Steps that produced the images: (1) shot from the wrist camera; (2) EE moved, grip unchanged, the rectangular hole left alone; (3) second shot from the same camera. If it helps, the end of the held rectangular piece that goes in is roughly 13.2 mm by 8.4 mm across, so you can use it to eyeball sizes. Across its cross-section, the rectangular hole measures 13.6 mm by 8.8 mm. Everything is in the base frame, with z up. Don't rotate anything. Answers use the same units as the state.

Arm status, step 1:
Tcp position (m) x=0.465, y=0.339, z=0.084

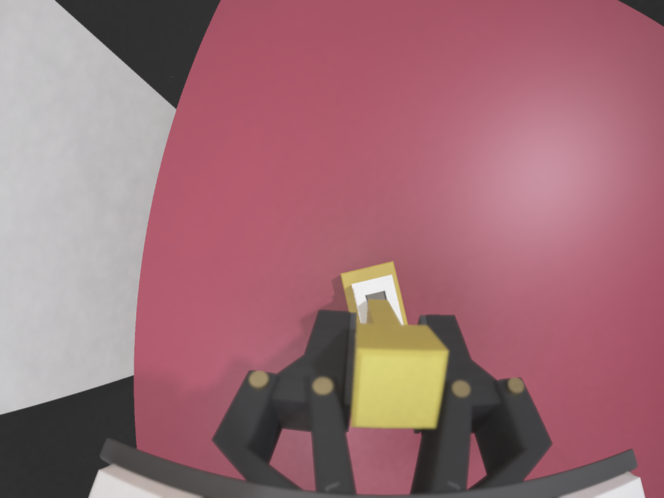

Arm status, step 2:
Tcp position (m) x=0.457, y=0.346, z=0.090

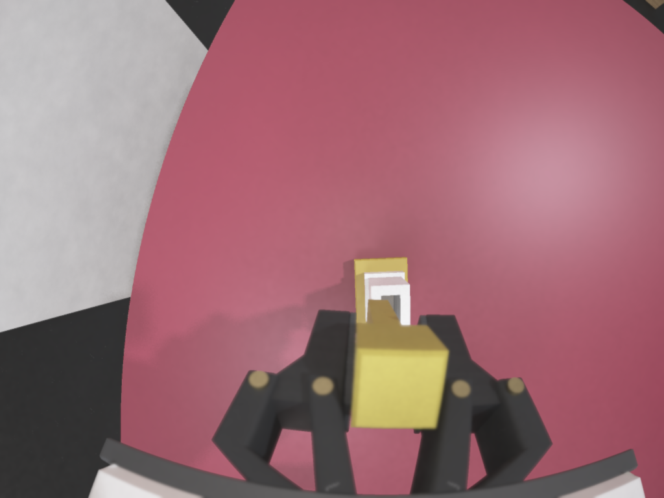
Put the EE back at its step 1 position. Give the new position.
x=0.465, y=0.339, z=0.084
